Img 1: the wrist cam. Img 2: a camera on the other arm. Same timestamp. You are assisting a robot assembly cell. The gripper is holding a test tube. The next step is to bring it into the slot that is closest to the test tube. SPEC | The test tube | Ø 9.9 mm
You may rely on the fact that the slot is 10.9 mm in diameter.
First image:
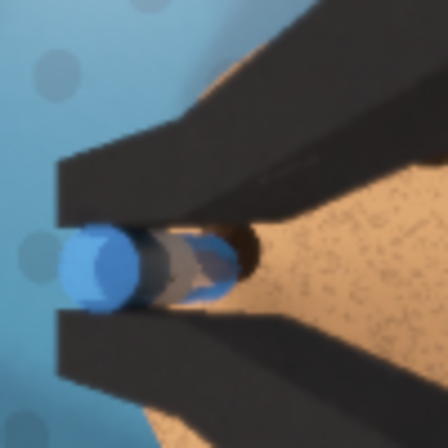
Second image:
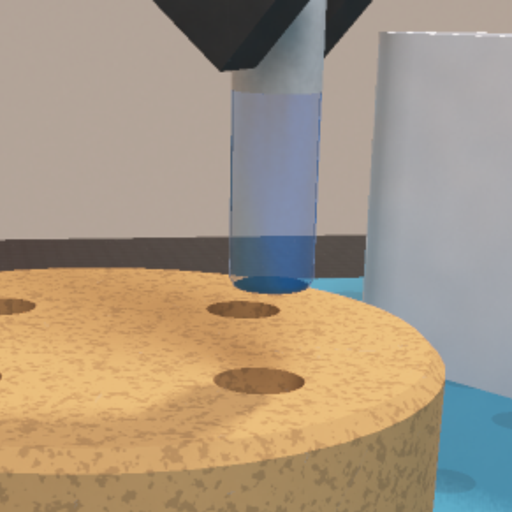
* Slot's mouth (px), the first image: (227, 250)
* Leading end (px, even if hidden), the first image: (208, 268)
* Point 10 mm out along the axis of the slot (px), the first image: (209, 251)
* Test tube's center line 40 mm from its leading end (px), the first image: (109, 268)
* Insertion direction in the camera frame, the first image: [0.34, -0.02, 0.94]
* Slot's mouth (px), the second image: (259, 380)
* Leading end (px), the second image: (271, 285)
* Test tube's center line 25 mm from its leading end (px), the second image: (277, 58)
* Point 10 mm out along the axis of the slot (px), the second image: (261, 297)
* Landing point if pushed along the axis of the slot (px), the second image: (268, 375)
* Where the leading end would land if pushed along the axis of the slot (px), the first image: (228, 267)
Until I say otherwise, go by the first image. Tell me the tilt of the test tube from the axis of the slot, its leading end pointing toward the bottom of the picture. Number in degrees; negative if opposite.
1
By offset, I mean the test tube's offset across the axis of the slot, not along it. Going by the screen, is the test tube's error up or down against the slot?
The error is down on the screen.
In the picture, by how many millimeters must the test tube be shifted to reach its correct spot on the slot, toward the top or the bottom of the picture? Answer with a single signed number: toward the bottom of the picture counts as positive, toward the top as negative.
-3 mm
